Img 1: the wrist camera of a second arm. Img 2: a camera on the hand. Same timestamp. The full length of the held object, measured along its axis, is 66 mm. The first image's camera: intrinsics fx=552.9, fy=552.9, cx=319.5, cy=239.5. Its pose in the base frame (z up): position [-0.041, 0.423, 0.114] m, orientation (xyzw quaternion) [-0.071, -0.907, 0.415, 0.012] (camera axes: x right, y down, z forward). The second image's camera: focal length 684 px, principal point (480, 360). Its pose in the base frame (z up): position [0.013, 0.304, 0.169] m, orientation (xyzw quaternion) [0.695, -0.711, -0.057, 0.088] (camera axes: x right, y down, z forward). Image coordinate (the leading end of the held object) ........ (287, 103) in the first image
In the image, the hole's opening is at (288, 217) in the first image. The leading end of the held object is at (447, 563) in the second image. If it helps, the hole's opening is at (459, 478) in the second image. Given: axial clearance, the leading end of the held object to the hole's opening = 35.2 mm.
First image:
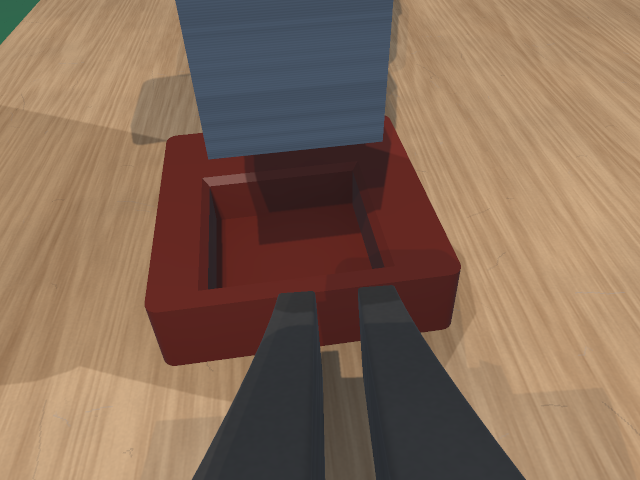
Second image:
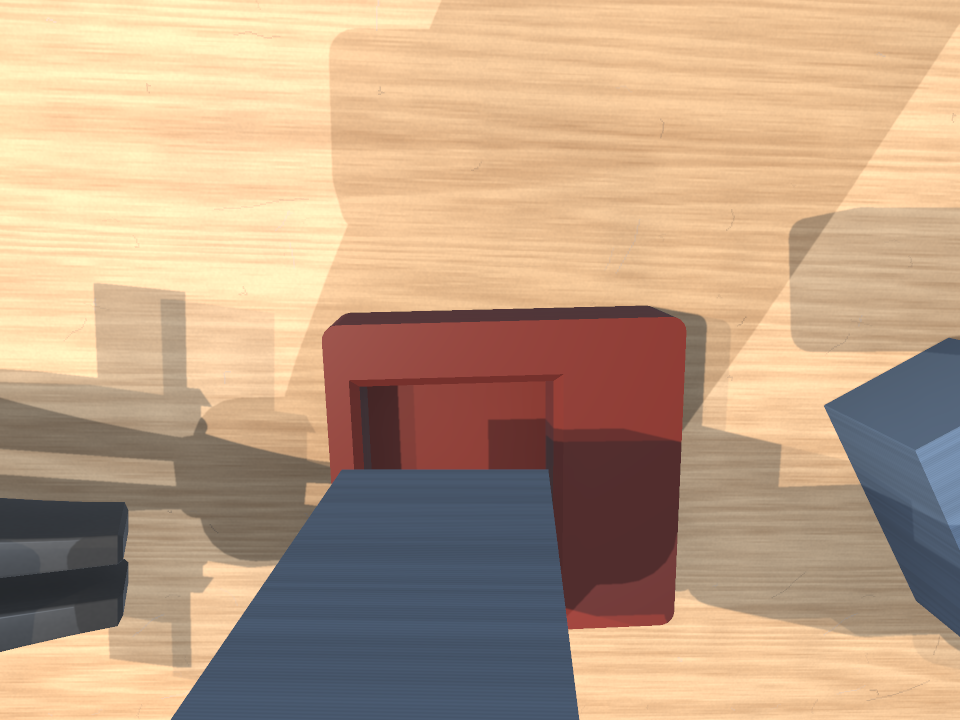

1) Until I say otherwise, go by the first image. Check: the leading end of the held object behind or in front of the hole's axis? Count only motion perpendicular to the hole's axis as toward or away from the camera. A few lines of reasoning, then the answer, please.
The first image: leading end at (287, 103), hole at (288, 217)
The second image: leading end at (447, 563), hole at (459, 478)
Let g be the gap along the axis, d the offset away from the first image's camera, and s the offset to the right in the first image
s ≈ 2.4 mm
In the first image it looks 25.9 mm out along the axis: 0.78 g + 0.62 d - 0.01 s = 25.9
In the second image it looks -2.9 mm across the axis (right is positive): 1.0 d - 0.06 s = -2.9
Solving: g = 35.4 mm, d = -2.8 mm
Answer: In front

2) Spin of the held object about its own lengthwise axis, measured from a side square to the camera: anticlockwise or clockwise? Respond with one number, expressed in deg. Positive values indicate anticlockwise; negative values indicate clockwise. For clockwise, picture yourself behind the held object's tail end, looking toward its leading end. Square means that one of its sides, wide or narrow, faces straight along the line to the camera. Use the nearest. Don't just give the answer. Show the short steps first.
Across its leading end, its midline runs from (208, 111) to (365, 95)
Square to the camera, that would run from (208, 108) to (366, 98)
So it's rolled about 4° anticlockwise
Answer: 4

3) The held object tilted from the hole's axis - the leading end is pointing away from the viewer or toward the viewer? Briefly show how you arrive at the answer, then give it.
If it were straight, the held object would be seen about 63° from end-on
It's seen about 58° from end-on
Its tail end leans 63 - 58 = 5° toward the viewer, so its leading end points away from the viewer
Answer: Away
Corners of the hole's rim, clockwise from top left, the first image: (208, 180), (352, 165), (385, 261), (206, 283)
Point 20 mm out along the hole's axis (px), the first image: (282, 154)
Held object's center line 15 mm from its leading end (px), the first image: (283, 41)
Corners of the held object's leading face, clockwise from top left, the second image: (342, 468), (548, 469), (547, 654), (353, 651)
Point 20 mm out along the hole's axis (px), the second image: (461, 515)
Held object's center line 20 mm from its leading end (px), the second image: (434, 629)
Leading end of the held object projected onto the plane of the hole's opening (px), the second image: (447, 488)
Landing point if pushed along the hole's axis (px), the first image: (297, 222)
